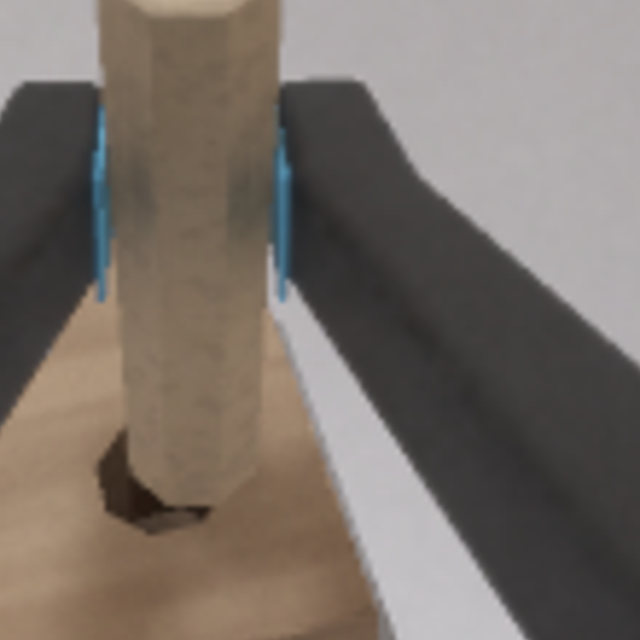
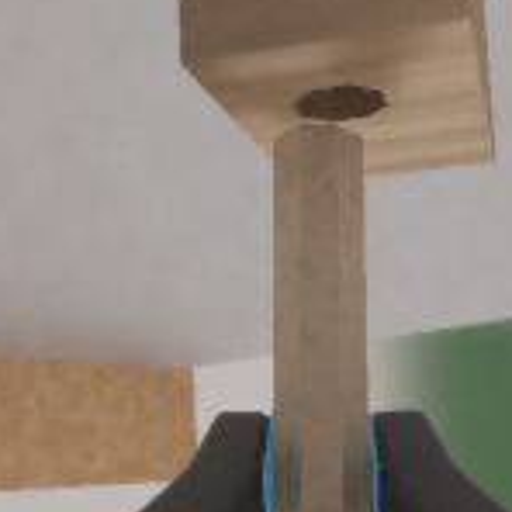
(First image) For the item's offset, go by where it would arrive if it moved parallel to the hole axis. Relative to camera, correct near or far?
Far
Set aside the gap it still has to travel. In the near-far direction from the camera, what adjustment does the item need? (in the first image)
Move it farther from the camera.
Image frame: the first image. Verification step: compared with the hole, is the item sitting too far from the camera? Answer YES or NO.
NO
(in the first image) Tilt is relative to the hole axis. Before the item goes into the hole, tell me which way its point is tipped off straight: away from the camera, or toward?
Away
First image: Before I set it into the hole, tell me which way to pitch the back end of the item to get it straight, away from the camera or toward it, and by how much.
Away from the camera by 6°
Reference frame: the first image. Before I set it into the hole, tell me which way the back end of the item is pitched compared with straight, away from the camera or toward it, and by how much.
Toward the camera by 6°
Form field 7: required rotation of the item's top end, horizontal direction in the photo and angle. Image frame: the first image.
Left, 2°
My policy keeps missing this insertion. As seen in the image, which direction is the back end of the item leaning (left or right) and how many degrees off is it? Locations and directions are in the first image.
Right, 2 degrees
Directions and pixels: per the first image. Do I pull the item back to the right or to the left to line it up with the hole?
left
